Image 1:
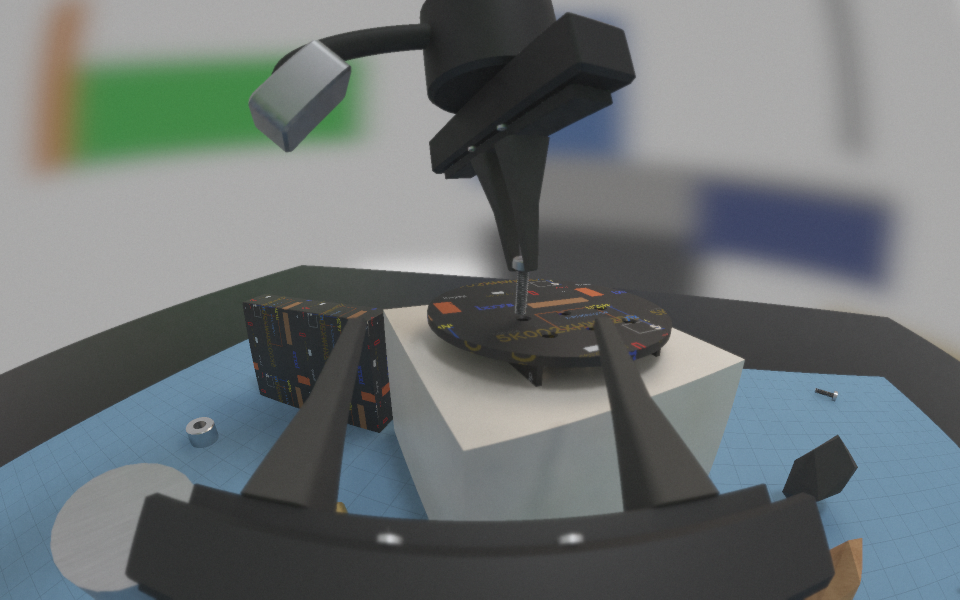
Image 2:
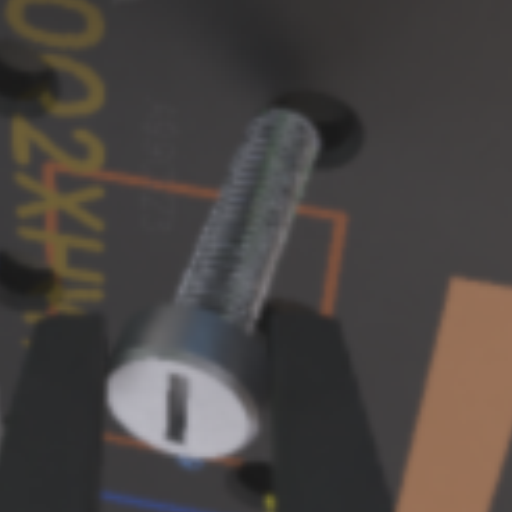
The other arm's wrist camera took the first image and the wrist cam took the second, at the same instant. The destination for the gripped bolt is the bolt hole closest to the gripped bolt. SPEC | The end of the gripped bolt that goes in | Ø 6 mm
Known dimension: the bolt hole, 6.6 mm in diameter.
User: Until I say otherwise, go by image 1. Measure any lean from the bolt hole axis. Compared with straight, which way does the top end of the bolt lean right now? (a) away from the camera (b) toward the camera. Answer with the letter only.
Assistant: b
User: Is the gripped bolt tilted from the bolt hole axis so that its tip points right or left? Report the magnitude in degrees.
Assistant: left, 2 degrees
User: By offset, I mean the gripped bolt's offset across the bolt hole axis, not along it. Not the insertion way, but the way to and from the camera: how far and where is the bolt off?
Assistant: 3 mm too close to the camera
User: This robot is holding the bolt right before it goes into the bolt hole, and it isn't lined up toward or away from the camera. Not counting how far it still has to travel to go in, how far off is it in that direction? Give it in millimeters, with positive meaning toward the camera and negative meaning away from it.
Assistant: +3 mm
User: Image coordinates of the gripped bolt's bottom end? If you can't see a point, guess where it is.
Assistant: (520, 312)
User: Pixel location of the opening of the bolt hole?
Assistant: (522, 318)
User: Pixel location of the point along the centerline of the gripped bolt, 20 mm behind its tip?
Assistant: (523, 275)
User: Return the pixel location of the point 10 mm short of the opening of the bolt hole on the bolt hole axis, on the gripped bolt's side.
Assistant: (523, 300)
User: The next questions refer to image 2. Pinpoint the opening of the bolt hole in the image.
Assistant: (311, 131)
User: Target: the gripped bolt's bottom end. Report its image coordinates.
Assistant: (283, 134)
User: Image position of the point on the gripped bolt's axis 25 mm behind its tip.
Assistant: (193, 368)
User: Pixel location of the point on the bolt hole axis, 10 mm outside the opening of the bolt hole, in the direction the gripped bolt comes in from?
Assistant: (292, 217)
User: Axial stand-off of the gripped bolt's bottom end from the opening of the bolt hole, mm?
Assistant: 4 mm
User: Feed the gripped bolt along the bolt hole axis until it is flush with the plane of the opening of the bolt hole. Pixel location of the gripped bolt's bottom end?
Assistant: (291, 102)
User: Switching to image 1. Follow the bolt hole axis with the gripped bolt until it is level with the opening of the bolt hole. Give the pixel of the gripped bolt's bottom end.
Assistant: (519, 320)
